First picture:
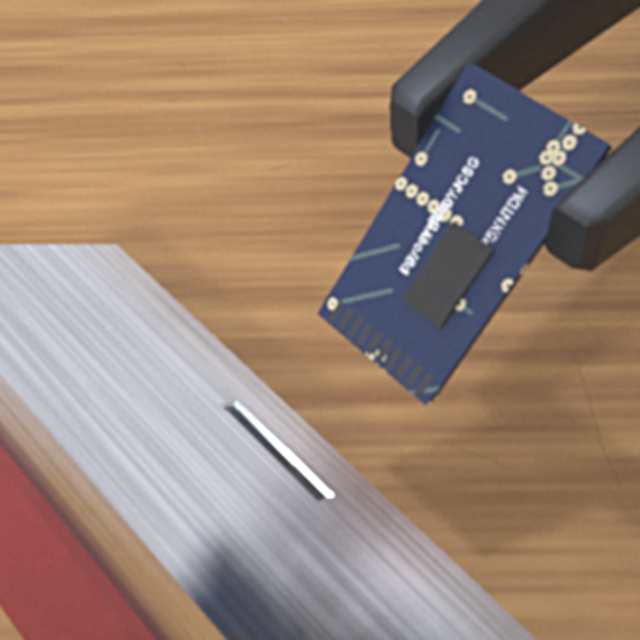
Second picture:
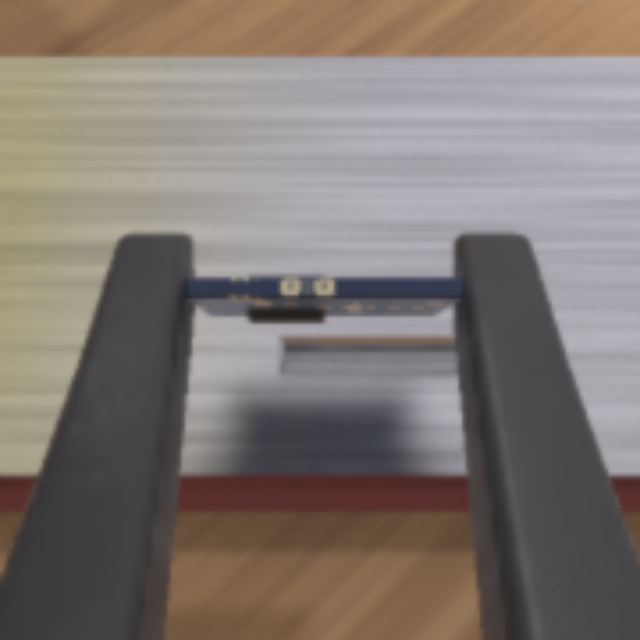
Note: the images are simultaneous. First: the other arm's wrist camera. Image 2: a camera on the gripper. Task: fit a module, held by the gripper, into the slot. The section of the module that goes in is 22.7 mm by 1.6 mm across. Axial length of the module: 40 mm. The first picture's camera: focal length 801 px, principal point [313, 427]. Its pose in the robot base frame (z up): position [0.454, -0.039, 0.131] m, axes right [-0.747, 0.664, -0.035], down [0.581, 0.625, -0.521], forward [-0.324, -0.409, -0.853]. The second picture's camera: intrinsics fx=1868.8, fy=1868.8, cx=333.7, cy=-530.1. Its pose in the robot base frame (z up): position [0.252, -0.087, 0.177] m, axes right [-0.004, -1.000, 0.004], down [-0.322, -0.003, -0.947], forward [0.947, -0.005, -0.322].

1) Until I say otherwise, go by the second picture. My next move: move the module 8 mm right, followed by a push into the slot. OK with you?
No. Swing the module's tail end 10 degrees up in the image, pivoting on its leading end. Then make that move, and push it straight in.
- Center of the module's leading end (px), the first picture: [371, 358]
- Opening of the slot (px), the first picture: [274, 448]
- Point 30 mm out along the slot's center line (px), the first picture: [352, 294]
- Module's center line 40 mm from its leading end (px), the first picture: [538, 102]
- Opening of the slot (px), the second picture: [391, 355]
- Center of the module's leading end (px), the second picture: [322, 307]
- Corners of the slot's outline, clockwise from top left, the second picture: [283, 341], [497, 341], [499, 369], [283, 369]
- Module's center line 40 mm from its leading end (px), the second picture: [324, 287]
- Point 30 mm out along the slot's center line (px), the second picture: [400, 292]
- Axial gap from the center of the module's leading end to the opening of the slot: 24 mm
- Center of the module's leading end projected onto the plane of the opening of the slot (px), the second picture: [322, 356]
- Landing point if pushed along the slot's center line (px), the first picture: [306, 478]
